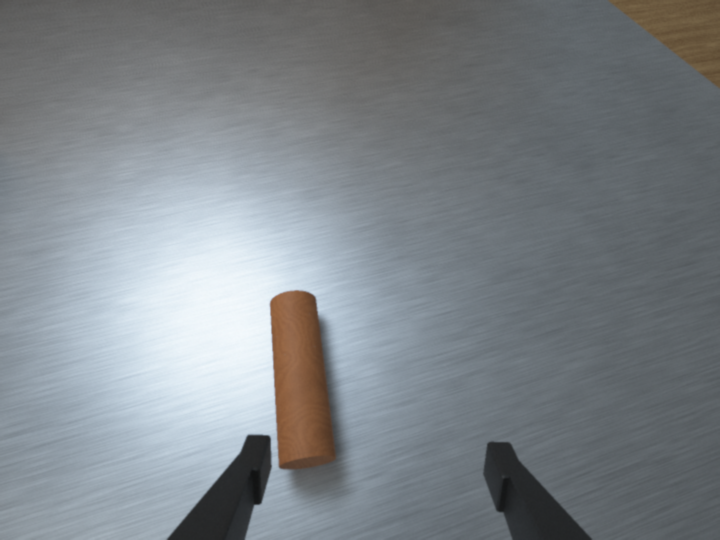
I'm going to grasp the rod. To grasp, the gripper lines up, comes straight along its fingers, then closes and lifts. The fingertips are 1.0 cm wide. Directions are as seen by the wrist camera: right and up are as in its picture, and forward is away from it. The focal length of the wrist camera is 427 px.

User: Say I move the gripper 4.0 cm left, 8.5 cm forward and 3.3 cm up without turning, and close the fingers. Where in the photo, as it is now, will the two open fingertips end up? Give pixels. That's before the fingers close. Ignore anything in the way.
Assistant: [227, 316] and [357, 320]

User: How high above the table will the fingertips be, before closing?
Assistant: 2.0 cm

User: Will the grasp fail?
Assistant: No.

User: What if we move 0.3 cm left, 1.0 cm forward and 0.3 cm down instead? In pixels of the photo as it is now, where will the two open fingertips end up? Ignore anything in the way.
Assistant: [268, 448] and [466, 454]

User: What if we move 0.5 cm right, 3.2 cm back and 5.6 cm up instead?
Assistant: [265, 269] and [544, 278]

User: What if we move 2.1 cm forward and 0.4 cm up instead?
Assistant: [283, 415] and [467, 420]

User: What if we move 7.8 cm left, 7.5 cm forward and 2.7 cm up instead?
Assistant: [143, 330] and [278, 334]
